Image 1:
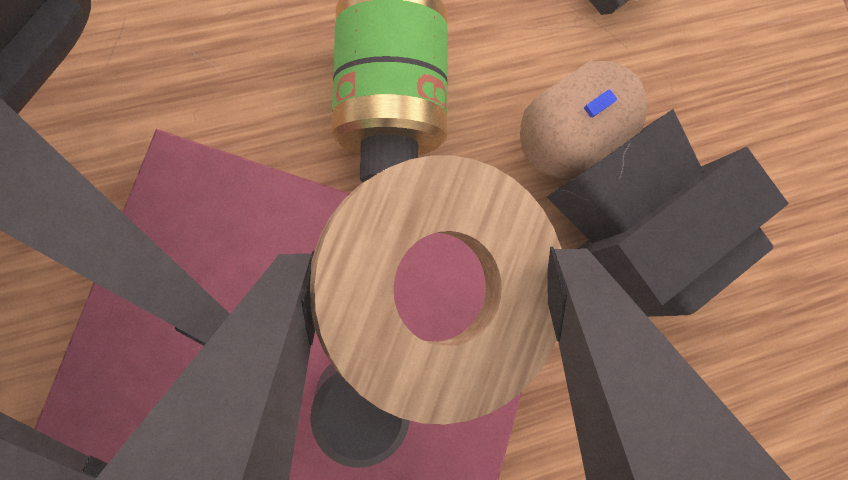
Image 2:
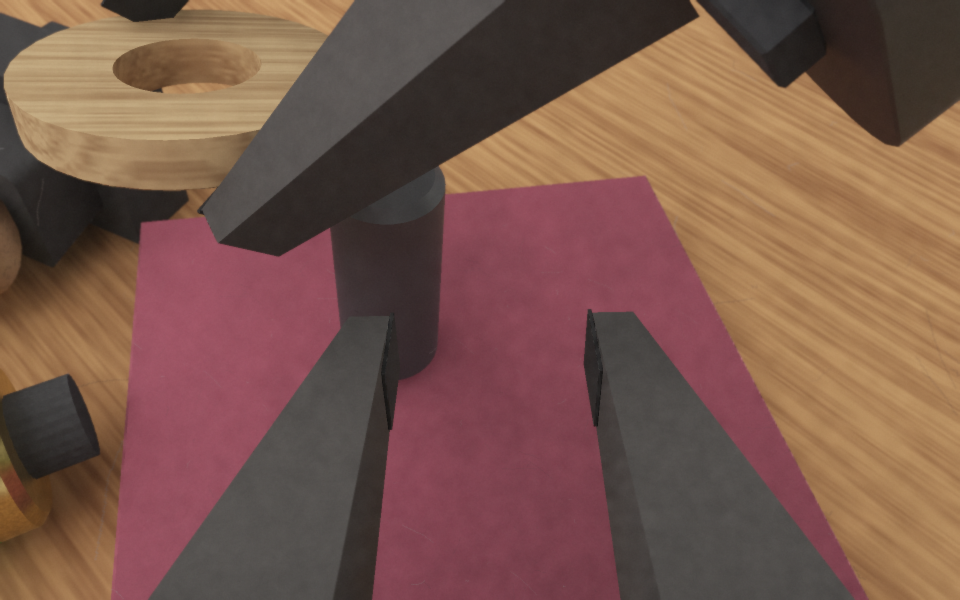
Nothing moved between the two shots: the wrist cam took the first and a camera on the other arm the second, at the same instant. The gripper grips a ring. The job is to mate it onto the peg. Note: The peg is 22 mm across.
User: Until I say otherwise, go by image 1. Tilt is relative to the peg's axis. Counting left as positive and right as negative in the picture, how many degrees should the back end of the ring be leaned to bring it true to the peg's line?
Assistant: 10°
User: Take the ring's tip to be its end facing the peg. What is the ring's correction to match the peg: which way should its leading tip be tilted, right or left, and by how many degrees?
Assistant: Right, 10 degrees
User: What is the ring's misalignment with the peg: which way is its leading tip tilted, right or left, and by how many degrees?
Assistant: Left, 10 degrees
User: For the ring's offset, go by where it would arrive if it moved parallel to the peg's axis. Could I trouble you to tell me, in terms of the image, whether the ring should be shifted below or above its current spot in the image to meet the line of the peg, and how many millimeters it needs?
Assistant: Below, 27.6 mm
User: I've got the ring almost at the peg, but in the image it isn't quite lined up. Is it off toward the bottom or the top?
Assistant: top
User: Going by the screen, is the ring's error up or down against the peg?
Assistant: The error is up on the screen.
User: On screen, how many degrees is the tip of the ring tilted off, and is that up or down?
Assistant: 6°, up
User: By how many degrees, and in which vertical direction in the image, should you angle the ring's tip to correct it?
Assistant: 6° down
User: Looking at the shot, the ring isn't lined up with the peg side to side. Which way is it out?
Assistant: Right
